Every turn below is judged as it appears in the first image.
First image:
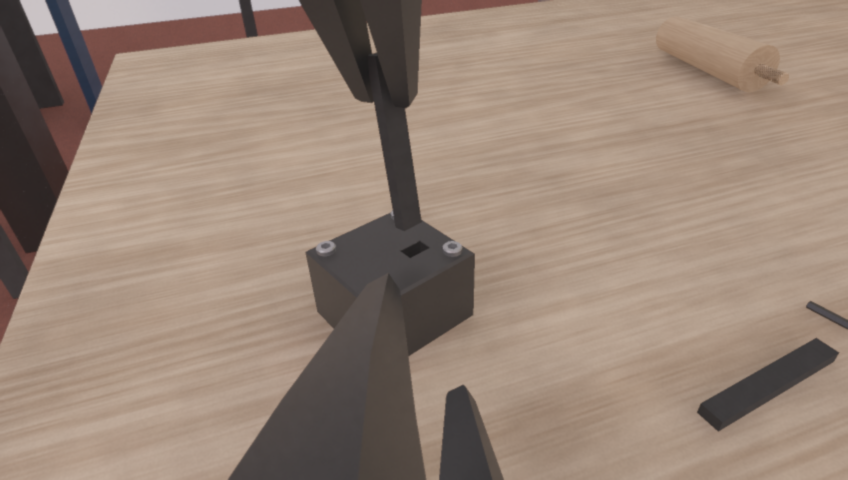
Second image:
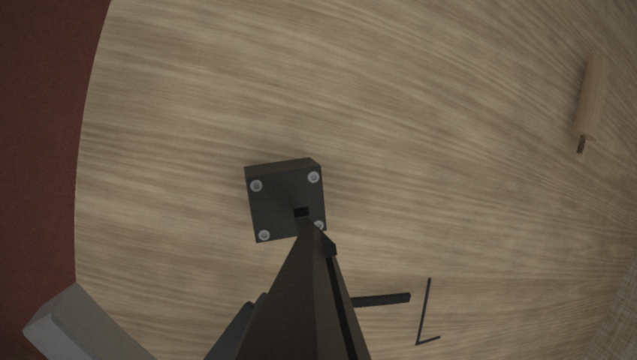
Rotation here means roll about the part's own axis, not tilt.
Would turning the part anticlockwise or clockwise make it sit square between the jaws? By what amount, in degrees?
anticlockwise, 24°
